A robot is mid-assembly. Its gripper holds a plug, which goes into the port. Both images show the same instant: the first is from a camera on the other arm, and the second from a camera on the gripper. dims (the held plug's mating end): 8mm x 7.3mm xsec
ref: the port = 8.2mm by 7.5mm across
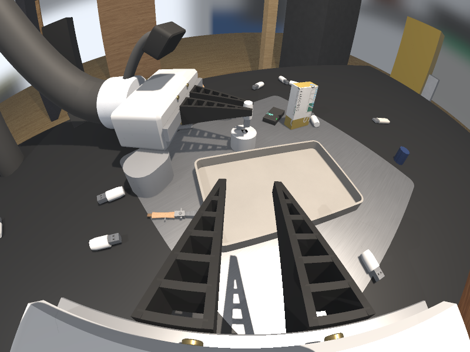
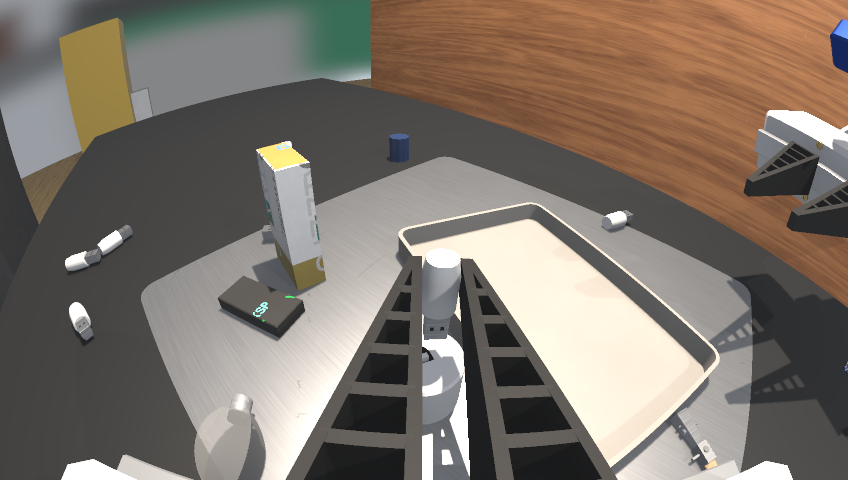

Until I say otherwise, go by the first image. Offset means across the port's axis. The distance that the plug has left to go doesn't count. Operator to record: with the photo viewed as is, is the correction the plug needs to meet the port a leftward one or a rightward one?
Leftward

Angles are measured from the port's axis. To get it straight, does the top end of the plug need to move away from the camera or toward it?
Away

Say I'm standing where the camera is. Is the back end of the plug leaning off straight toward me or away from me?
Toward

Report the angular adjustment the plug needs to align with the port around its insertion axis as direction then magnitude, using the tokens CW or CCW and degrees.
CCW 17

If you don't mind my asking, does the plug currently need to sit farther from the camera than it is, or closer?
farther

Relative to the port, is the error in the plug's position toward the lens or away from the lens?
Toward the lens

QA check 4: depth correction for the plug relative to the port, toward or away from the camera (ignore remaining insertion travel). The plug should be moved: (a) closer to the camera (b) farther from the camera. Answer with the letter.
b
